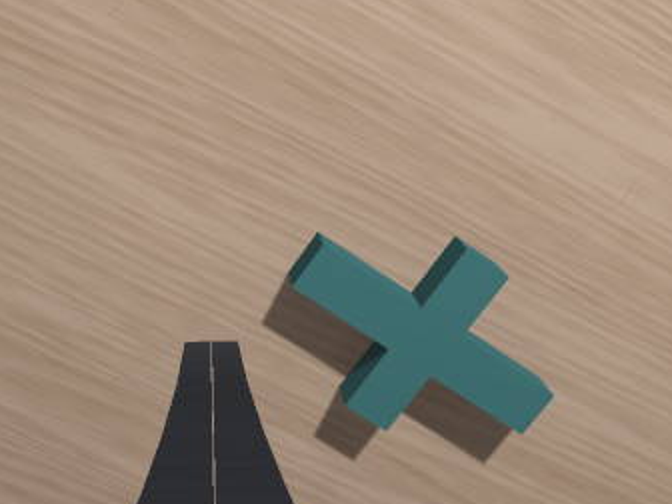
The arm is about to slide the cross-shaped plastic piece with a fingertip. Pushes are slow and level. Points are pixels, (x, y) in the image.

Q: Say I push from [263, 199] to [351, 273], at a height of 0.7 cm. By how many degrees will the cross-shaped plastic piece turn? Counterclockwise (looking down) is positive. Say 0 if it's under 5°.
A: 0
